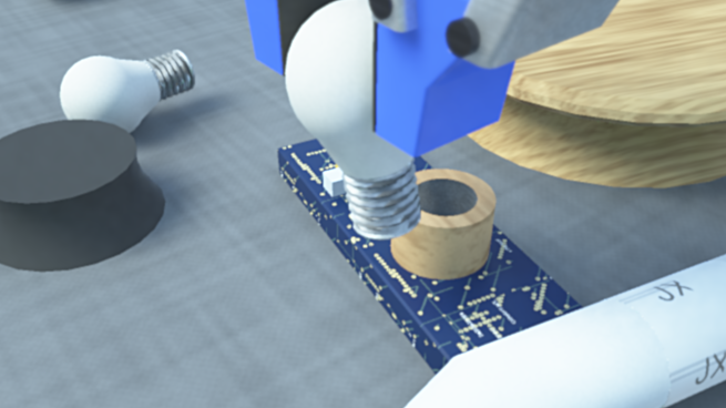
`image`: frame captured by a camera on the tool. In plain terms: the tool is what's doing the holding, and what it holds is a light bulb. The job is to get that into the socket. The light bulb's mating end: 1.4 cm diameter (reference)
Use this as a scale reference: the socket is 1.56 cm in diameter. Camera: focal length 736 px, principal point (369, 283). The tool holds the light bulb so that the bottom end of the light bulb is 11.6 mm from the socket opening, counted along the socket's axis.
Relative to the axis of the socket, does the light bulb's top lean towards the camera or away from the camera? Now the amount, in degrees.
Away, 1°
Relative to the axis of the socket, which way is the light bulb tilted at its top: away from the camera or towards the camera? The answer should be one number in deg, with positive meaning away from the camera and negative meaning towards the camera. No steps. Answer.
+1
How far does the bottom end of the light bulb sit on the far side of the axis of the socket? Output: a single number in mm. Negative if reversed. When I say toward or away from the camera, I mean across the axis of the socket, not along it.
-26
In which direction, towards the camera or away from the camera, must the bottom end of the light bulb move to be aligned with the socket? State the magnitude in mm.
Away, 26 mm
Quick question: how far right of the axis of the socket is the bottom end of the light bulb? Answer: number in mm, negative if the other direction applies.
-12
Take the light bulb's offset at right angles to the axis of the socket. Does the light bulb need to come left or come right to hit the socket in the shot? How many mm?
Right, 12 mm
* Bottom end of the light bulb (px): (387, 220)
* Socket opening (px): (443, 196)
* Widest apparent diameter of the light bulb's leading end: 68 px
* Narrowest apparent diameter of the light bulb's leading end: 38 px
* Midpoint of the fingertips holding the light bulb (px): (369, 86)
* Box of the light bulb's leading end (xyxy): [354, 201, 421, 241]
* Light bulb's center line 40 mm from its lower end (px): (349, 19)
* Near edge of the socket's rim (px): (443, 216)
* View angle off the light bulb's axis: 56°
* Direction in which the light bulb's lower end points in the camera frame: [0.17, 0.77, 0.62]
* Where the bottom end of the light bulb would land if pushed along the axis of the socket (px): (386, 265)
